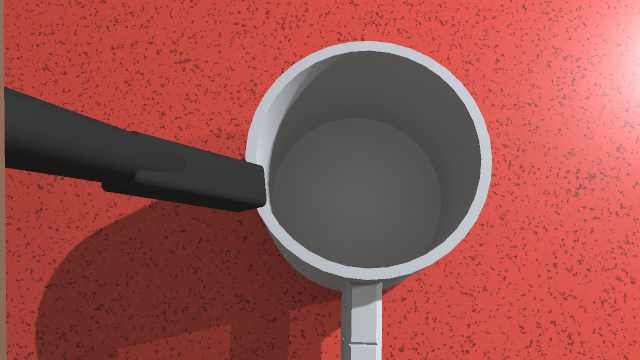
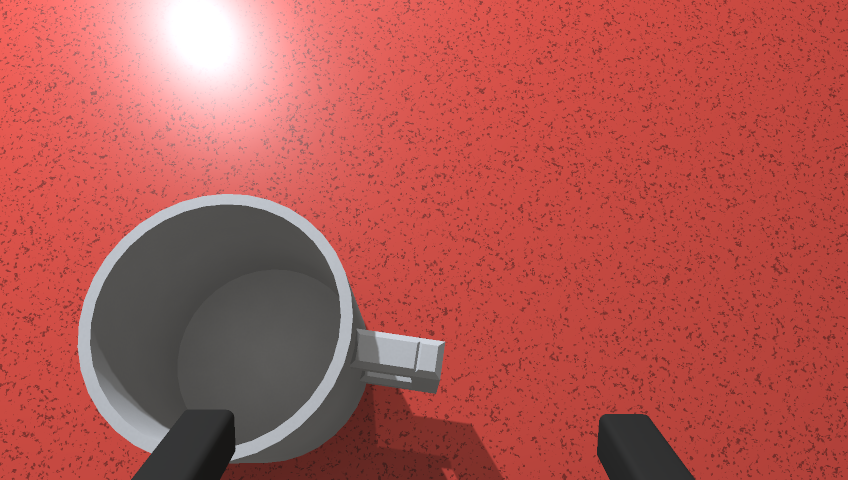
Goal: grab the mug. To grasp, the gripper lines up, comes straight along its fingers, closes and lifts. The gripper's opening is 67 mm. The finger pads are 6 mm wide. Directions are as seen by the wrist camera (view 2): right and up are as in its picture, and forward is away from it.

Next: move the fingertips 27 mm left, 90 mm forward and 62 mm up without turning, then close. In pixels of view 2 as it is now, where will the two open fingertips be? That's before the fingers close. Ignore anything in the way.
(233, 158) and (440, 161)

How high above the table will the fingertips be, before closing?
73 mm

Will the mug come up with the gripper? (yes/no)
no

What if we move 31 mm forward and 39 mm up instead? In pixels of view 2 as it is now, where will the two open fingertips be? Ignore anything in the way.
(274, 223) and (561, 226)

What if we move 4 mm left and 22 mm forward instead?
(246, 402) and (553, 406)

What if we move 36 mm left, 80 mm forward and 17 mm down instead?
(193, 409) and (411, 411)
